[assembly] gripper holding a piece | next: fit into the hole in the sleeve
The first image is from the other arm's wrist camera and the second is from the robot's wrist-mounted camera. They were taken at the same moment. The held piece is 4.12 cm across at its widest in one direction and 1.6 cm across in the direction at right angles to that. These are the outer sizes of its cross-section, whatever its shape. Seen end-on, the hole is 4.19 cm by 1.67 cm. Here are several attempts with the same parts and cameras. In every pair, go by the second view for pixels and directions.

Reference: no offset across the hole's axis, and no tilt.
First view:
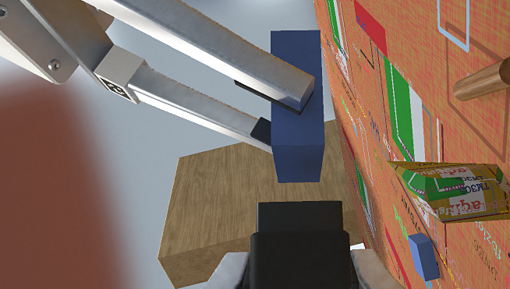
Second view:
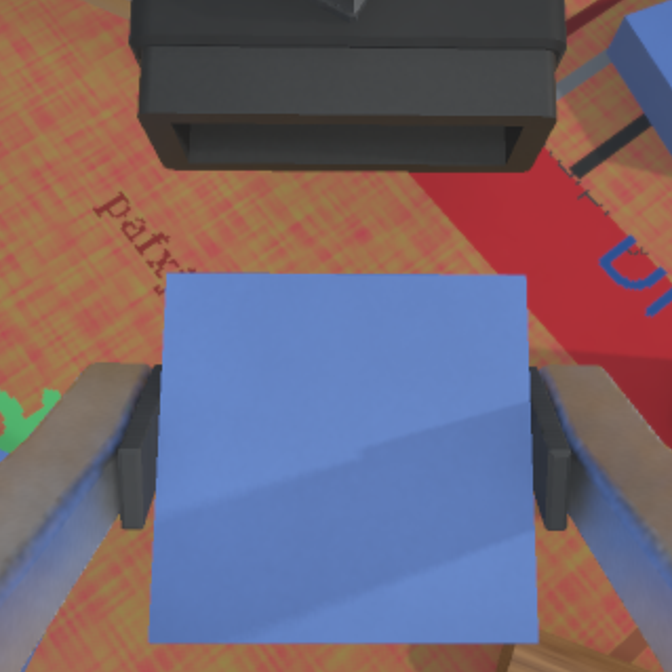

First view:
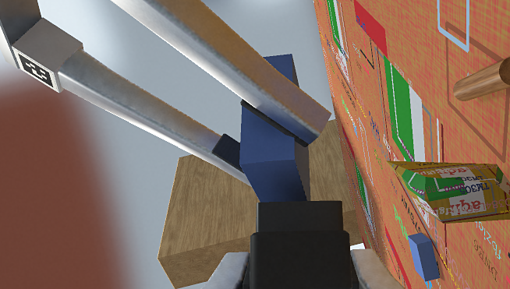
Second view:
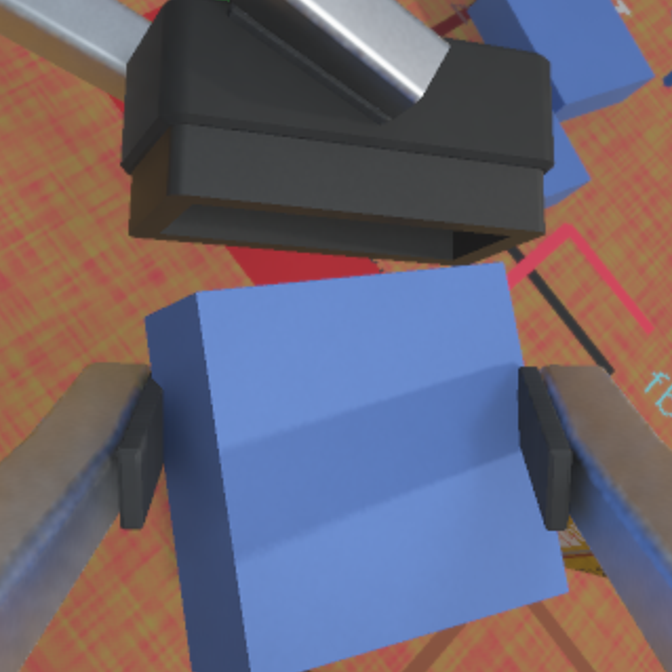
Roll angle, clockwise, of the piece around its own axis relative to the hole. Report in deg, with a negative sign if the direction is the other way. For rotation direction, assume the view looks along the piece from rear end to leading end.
7.4

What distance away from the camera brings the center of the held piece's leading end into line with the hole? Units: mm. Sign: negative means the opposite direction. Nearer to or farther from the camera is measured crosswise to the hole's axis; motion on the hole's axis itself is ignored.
7.0

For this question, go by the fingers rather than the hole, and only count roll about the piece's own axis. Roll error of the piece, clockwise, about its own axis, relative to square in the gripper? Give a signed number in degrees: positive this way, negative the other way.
29.5
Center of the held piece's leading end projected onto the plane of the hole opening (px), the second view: [329, 222]
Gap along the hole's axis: 8.2 mm

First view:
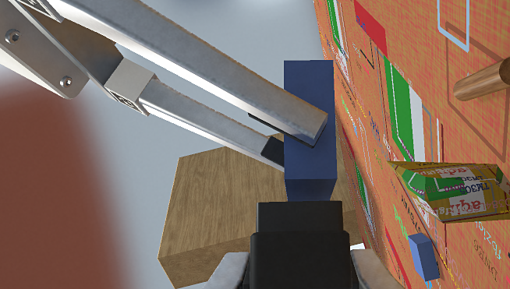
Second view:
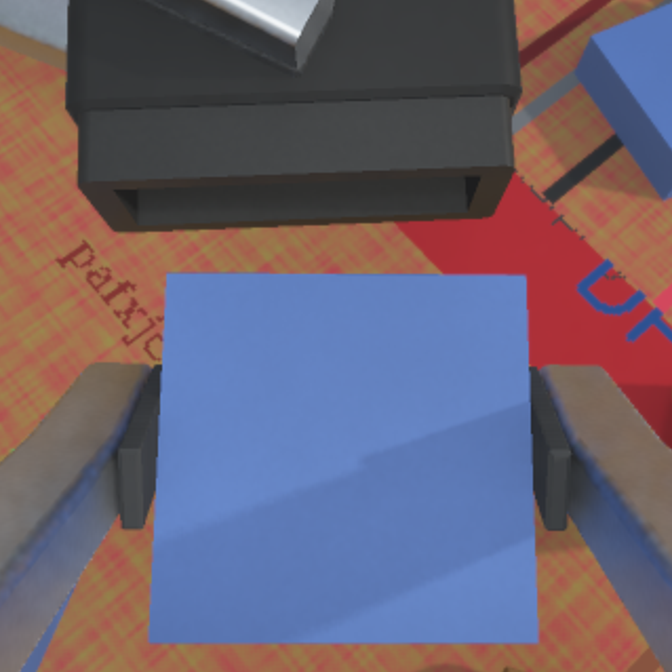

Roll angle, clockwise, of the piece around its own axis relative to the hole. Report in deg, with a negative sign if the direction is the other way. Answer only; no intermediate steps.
0.0

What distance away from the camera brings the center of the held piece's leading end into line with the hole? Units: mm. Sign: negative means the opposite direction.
-3.6

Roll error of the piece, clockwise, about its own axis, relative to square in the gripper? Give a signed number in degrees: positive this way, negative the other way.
0.0
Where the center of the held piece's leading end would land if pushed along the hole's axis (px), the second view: [343, 207]
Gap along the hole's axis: 9.8 mm

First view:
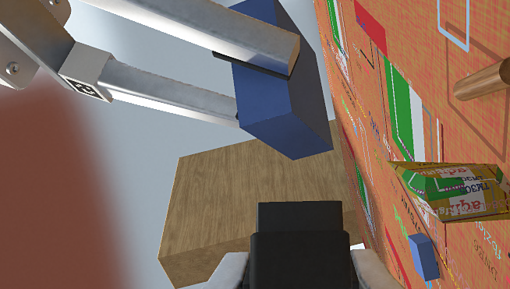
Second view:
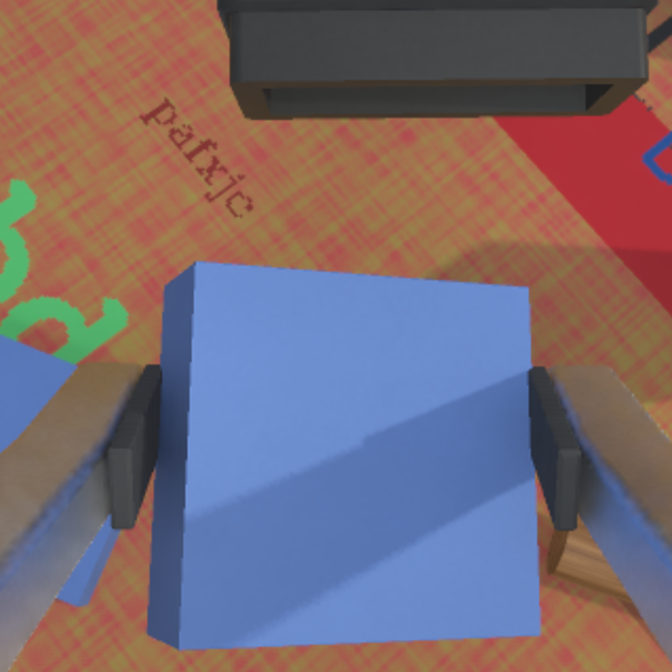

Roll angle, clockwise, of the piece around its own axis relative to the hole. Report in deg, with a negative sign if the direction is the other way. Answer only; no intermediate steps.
20.6

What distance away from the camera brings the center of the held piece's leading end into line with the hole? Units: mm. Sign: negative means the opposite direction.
2.2

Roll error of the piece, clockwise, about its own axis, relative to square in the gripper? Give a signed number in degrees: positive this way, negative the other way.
20.6
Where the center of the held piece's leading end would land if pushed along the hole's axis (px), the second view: [344, 98]
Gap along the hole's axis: 23.2 mm
